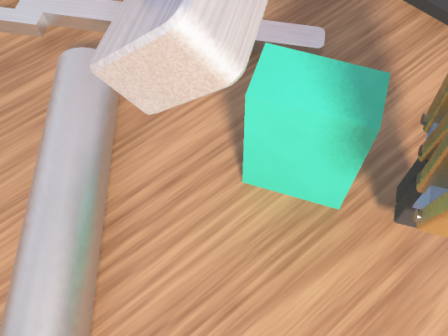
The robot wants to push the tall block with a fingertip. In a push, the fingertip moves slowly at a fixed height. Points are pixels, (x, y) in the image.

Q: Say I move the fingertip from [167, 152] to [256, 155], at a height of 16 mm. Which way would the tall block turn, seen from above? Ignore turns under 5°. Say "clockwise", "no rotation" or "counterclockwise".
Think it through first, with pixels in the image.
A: In the image, it goes mostly right.
The center of mass is at [306, 135]. Projected to the push's height, it's at [300, 156].
The push's line passes through the center of mass.
Pushing right, through the center of mass, slides it with almost no turn.
Answer: no rotation
